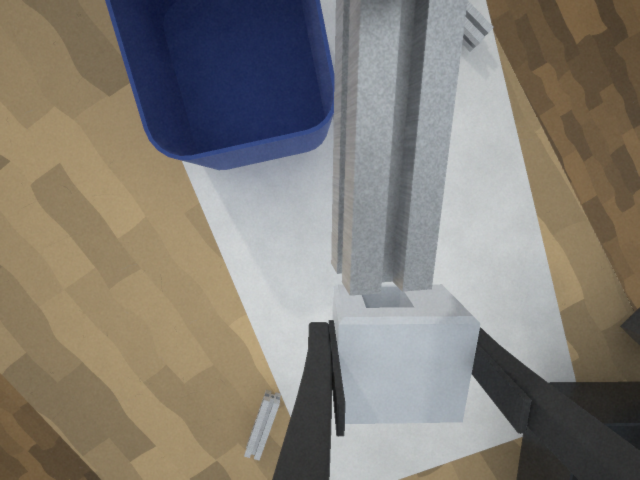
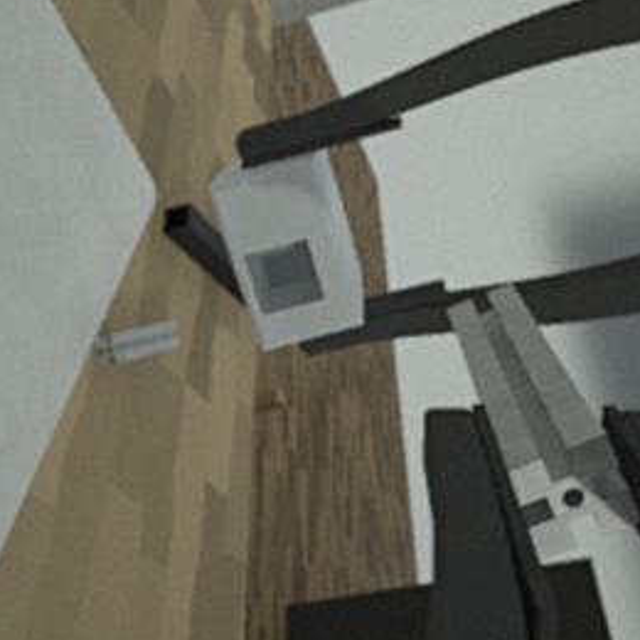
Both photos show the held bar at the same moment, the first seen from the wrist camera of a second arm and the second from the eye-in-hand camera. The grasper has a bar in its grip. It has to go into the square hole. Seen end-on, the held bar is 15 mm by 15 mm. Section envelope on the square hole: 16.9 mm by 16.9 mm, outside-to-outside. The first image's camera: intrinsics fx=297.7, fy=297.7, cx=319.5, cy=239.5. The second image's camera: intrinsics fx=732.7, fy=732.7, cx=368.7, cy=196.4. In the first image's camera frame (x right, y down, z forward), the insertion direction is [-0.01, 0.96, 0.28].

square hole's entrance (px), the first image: (384, 296)
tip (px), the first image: (376, 275)
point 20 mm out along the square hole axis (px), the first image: (388, 245)
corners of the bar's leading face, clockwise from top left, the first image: (331, 263), (396, 260), (431, 289), (349, 295)
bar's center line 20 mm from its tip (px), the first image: (383, 171)
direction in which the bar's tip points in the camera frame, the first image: [-0.01, 0.96, 0.28]
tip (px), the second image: (491, 325)
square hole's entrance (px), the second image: (284, 277)
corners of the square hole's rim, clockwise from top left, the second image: (243, 255), (307, 238), (325, 299), (262, 315)
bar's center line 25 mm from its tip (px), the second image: (516, 377)
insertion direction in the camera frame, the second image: [-0.02, -0.22, 0.98]
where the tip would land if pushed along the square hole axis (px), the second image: (471, 282)
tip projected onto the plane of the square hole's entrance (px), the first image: (368, 392)

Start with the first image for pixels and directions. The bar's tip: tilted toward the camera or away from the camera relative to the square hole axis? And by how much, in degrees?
0°

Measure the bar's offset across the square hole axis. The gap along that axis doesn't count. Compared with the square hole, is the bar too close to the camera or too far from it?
Too close

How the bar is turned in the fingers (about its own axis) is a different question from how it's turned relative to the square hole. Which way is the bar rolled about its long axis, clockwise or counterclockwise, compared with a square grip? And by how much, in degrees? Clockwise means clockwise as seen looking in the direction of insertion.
counterclockwise, 25°

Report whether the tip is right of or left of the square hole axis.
left

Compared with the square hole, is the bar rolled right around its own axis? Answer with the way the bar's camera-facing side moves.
yes
